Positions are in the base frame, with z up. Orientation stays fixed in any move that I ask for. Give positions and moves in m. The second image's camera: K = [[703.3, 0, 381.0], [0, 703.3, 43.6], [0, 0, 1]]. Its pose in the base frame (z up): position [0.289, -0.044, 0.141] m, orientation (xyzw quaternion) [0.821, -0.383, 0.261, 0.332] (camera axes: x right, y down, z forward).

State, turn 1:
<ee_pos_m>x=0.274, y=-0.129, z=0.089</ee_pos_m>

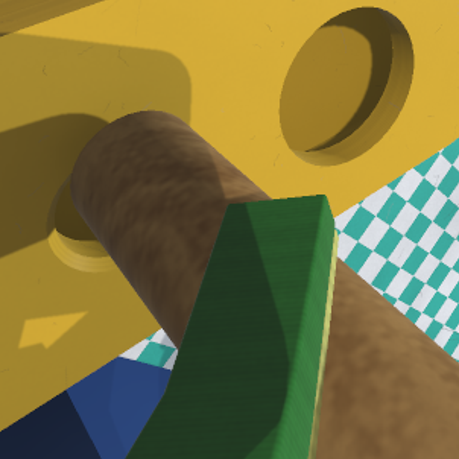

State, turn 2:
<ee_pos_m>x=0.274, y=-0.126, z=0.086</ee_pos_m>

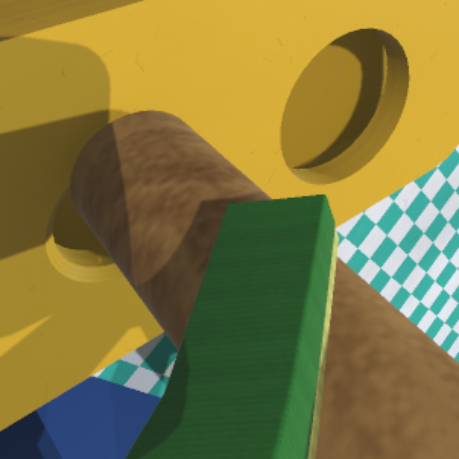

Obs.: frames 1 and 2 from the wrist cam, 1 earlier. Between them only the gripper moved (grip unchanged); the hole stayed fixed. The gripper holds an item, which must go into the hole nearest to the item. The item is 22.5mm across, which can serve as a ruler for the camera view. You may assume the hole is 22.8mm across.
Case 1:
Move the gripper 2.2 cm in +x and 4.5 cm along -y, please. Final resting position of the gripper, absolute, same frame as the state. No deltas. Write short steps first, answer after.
Now at x=0.274, y=-0.126, z=0.086
Move by x=0.022, y=-0.045, z=0.000
x: 0.274 + 0.022 = 0.296
y: -0.126 - 0.045 = -0.171
z: 0.086 + 0.000 = 0.086
=> x=0.296, y=-0.171, z=0.086
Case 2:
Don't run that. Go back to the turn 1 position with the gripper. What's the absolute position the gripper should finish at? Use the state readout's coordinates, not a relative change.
x=0.274, y=-0.129, z=0.089
